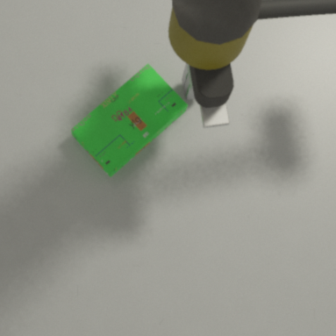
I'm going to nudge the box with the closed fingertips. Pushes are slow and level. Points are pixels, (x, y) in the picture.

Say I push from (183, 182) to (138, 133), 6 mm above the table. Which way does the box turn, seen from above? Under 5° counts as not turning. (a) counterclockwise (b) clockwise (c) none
c
